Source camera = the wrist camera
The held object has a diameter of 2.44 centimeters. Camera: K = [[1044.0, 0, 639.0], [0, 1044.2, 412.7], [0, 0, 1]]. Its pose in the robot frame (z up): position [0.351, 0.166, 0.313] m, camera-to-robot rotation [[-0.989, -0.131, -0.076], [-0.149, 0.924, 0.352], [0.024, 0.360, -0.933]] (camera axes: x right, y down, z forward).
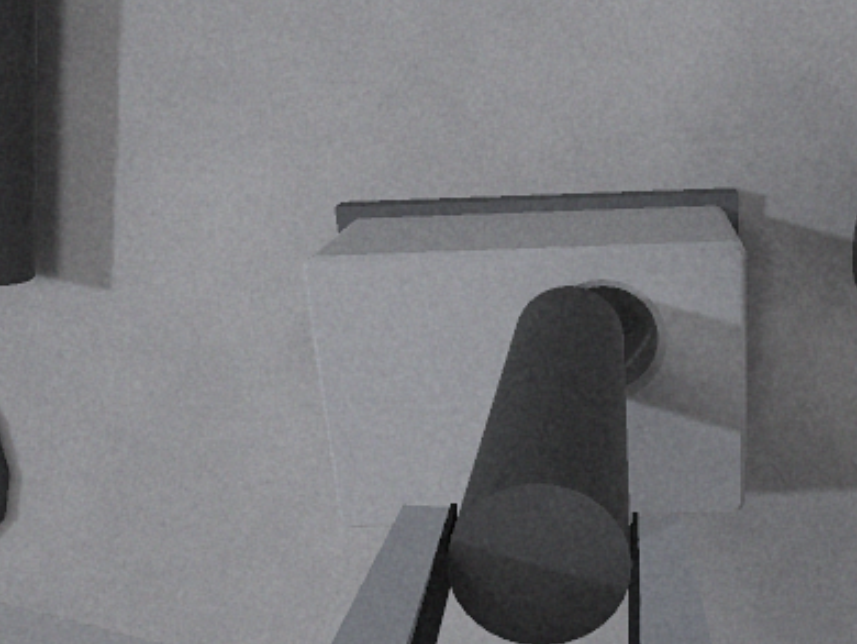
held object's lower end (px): (569, 339)
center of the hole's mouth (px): (603, 341)
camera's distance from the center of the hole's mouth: 24.2 cm
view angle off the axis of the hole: 17 degrees
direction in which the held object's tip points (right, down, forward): [-0.02, -0.36, 0.93]
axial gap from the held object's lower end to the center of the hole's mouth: 6.3 mm
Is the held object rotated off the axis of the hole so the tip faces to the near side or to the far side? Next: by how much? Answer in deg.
0 degrees
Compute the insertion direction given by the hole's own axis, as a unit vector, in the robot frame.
[0.00, 0.00, -1.00]
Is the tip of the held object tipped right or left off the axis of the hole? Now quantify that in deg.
0 degrees
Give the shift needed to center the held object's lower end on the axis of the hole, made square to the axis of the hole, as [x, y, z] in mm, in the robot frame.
[-8.0, 1.4, 0.0]
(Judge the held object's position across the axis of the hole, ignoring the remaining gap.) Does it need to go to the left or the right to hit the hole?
right
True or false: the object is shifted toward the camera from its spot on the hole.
True
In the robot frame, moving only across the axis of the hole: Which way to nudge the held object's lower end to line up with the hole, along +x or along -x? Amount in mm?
-x, 8.0 mm
